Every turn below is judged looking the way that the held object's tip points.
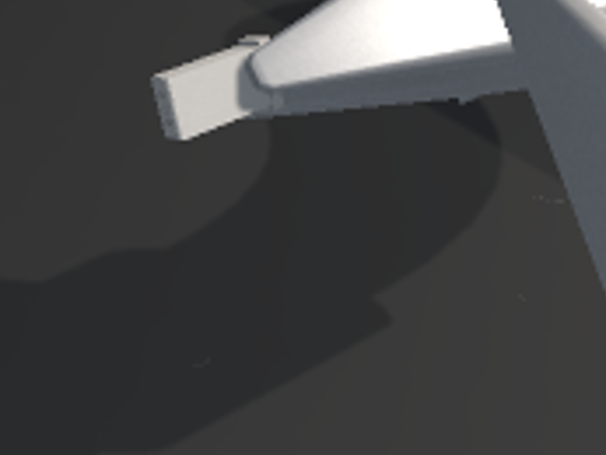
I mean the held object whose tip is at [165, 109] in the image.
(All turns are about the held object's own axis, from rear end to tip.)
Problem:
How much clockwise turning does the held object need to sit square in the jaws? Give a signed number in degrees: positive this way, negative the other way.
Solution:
28
